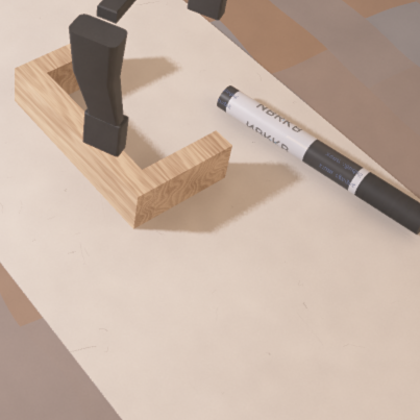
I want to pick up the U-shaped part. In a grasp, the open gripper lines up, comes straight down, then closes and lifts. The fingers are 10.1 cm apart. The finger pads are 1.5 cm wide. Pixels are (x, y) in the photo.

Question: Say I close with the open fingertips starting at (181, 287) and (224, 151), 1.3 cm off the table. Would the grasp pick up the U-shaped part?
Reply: No
